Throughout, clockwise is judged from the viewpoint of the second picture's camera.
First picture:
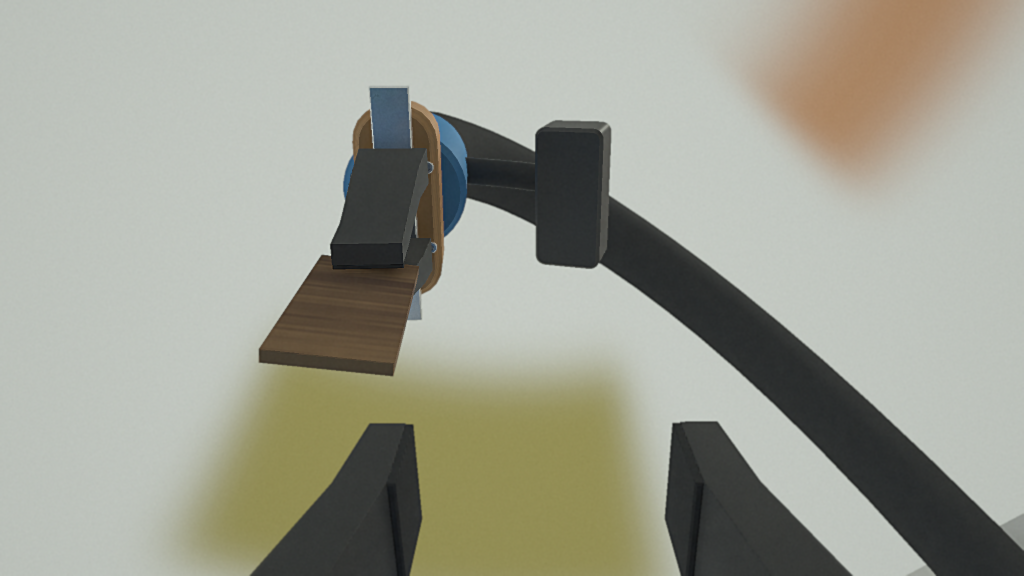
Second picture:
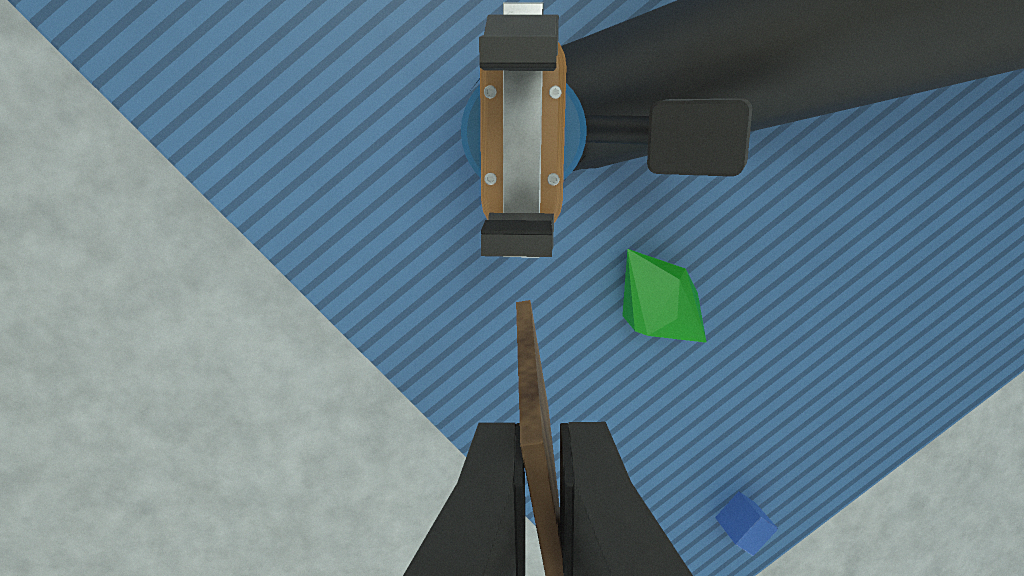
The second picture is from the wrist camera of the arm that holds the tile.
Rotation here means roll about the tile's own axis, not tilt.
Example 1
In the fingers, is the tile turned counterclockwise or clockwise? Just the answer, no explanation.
Counterclockwise

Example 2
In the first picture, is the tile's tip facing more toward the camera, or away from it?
Toward

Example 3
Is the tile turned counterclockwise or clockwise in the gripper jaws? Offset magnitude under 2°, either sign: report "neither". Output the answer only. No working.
Counterclockwise
